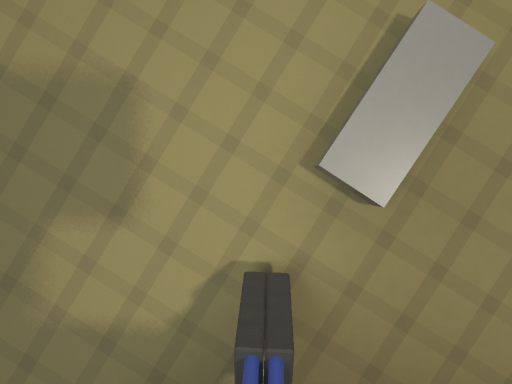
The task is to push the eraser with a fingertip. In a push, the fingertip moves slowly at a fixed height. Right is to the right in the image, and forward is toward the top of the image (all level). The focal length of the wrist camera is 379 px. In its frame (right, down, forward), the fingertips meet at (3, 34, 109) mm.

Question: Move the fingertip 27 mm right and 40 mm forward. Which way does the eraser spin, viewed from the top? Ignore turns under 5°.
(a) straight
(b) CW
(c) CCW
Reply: a
